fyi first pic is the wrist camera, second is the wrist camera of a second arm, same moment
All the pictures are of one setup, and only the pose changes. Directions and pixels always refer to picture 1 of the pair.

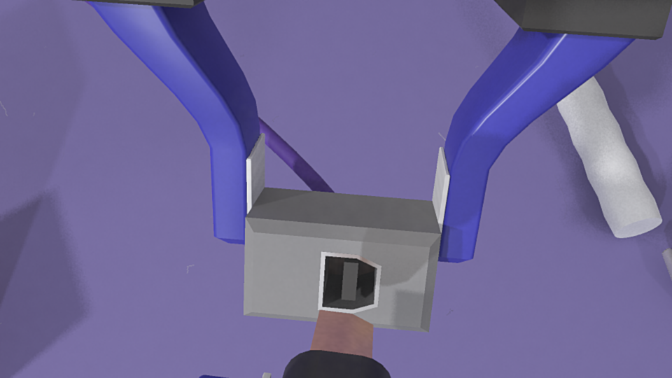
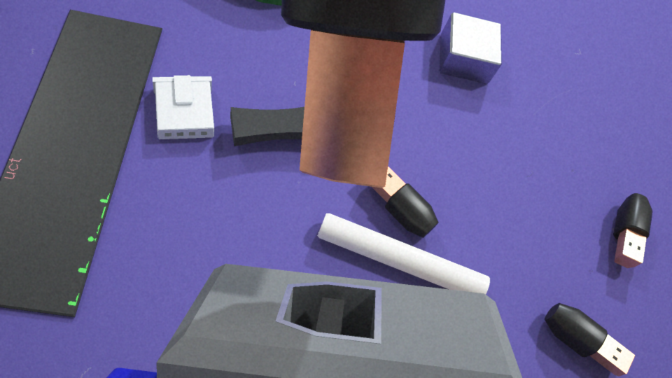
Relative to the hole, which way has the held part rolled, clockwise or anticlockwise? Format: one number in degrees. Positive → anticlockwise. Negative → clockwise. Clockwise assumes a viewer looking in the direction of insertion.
-2

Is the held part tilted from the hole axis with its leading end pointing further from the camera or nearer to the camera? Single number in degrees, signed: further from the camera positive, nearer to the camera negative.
3

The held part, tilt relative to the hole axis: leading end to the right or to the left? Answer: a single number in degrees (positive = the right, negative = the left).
1

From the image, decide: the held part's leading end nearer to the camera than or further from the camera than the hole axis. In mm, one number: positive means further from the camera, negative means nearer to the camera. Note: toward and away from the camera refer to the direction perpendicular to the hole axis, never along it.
1.8

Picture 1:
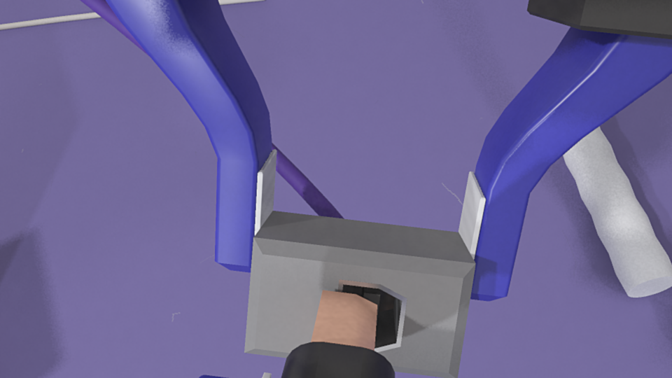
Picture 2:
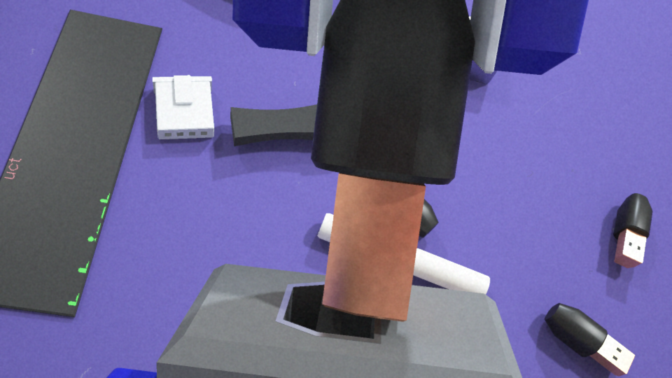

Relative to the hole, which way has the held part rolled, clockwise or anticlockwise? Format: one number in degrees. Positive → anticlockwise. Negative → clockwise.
0

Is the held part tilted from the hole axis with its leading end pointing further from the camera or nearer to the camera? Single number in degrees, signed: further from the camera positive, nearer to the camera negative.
-11

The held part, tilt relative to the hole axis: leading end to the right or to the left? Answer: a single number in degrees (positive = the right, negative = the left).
2

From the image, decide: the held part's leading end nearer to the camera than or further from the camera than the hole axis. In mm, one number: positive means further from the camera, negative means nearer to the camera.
-0.3

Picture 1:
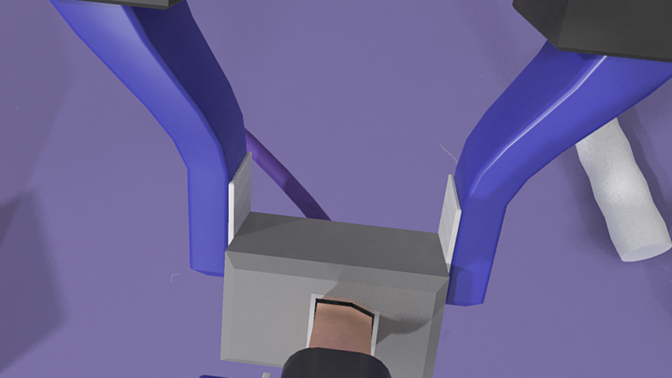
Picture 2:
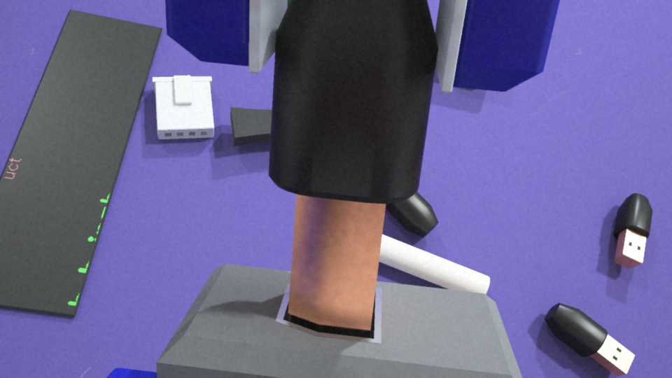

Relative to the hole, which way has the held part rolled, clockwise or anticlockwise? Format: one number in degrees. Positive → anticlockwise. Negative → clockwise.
0

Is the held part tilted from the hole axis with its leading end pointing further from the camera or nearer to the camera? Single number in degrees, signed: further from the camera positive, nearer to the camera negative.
0

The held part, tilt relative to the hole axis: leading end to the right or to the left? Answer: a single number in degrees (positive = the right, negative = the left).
0

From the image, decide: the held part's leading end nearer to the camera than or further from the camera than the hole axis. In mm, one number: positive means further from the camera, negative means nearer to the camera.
0.0

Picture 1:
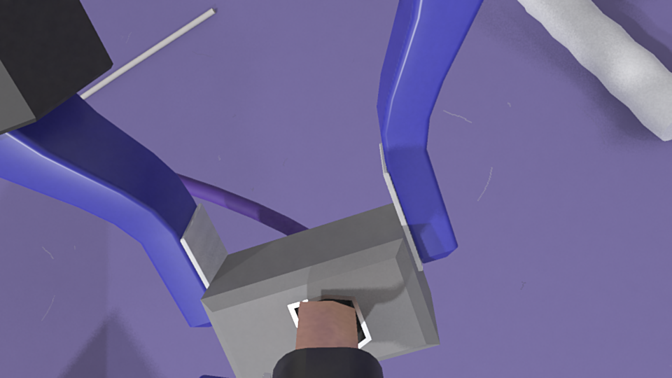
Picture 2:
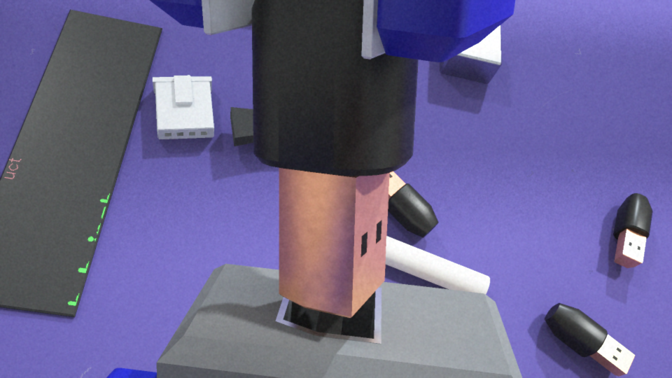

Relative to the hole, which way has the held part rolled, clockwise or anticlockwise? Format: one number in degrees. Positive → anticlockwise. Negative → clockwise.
-19

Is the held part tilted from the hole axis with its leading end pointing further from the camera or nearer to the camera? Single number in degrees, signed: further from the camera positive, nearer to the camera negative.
-1

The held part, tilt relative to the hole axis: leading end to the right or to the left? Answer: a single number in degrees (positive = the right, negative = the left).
-5

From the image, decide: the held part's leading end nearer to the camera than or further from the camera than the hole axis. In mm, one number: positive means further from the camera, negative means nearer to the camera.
-1.4

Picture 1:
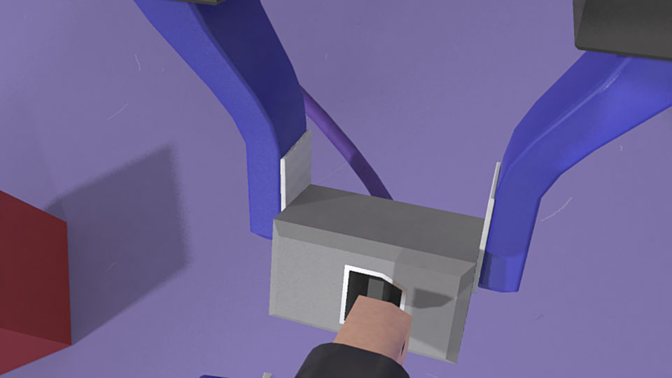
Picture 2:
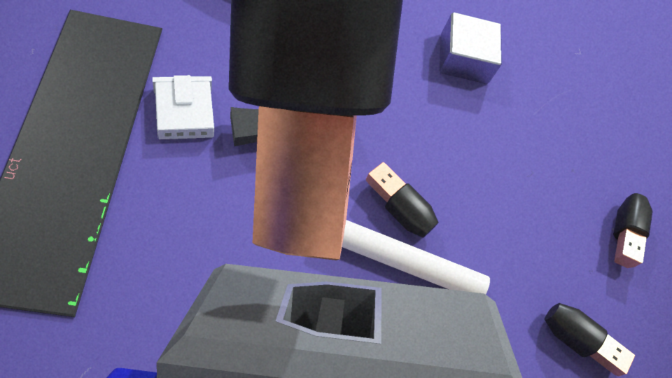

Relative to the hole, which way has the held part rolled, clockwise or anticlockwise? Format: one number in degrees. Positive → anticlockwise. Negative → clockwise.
0

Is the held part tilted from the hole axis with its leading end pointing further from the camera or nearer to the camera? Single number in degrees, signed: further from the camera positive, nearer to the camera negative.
0

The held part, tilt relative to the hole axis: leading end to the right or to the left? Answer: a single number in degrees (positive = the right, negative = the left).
0

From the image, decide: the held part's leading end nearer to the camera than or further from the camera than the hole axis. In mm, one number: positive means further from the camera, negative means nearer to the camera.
-2.2

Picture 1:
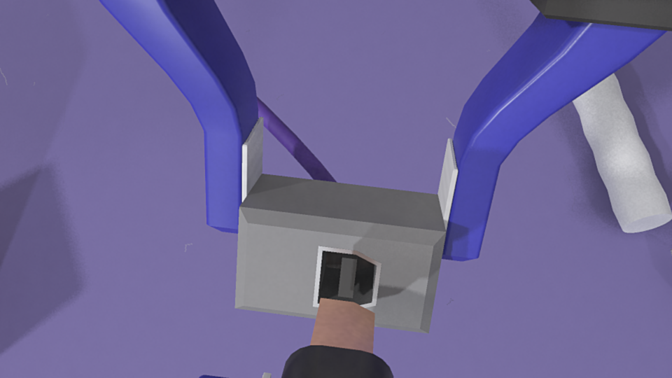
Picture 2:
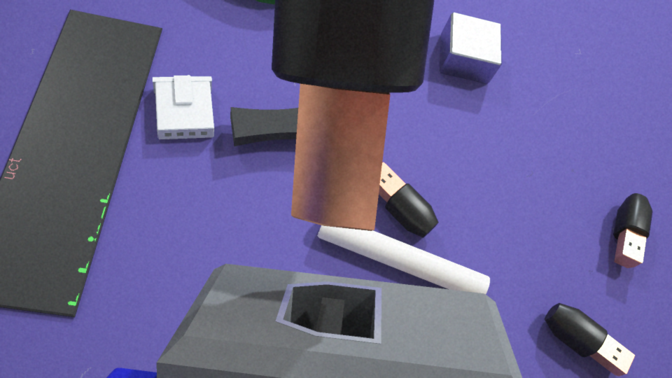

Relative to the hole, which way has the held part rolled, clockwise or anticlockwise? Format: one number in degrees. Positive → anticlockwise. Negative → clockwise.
0

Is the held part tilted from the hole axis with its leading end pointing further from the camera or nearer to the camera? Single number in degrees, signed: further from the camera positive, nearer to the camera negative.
0

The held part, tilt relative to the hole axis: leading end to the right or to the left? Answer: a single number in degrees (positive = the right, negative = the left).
0

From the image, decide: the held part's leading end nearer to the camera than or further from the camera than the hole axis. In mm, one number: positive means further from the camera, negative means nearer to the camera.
2.2
